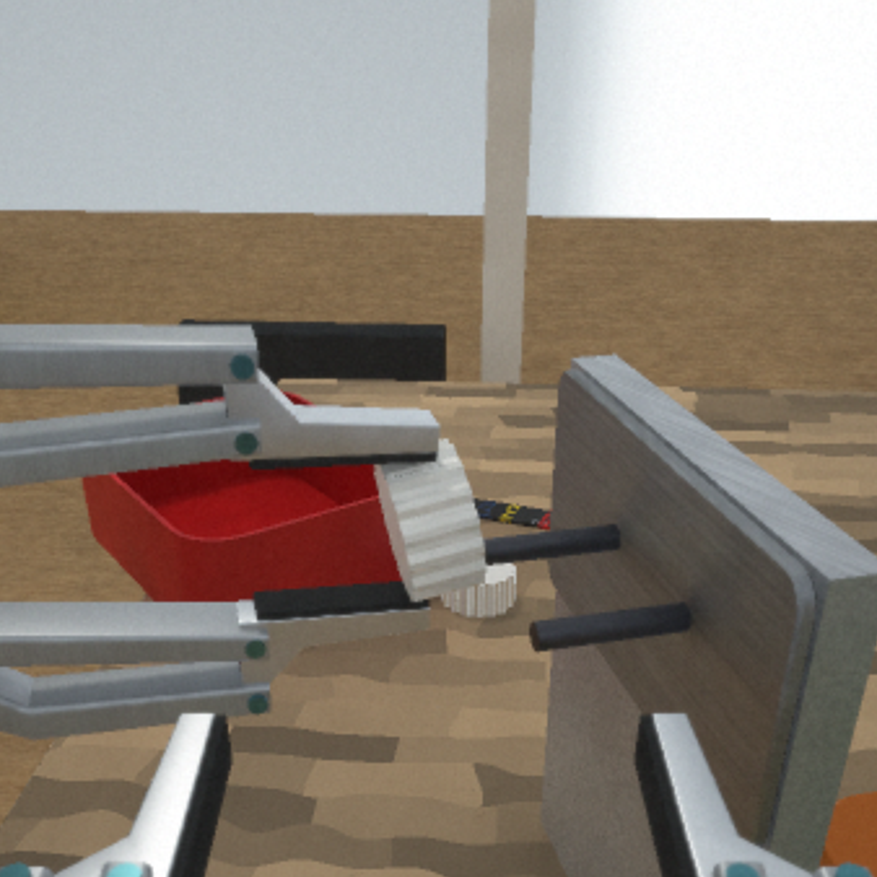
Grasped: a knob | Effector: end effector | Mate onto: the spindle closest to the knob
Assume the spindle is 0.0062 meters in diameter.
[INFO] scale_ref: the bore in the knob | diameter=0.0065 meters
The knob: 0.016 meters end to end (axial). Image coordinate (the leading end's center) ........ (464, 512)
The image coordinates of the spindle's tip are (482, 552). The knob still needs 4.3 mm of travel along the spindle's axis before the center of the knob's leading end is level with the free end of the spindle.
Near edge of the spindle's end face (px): (486, 552)
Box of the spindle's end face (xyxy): [479, 539, 486, 565]
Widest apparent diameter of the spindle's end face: 27 px
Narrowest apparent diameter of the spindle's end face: 7 px
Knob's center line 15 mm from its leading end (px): (399, 529)
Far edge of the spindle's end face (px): (479, 552)
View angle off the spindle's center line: 75 degrees
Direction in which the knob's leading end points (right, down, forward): [0.96, -0.26, 0.10]
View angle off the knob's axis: 81 degrees
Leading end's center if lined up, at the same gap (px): (464, 554)
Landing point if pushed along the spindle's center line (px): (483, 510)

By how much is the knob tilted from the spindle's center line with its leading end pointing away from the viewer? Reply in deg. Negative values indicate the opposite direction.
-5

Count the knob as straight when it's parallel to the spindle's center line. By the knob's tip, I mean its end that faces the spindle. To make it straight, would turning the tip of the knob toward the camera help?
No

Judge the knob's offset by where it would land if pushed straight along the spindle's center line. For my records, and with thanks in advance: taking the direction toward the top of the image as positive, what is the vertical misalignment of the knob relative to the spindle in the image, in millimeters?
+9.5 mm

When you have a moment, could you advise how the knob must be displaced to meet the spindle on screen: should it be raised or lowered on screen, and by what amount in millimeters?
Lowered, 9.5 mm

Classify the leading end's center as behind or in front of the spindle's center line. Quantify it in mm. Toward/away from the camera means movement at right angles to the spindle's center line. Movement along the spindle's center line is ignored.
Hard to tell from this view: probably between 9.0 mm in front and 2.0 mm behind. I'd look again from closer, or from another side.

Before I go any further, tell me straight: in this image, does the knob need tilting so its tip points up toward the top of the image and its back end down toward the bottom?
No

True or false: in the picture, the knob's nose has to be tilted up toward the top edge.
False
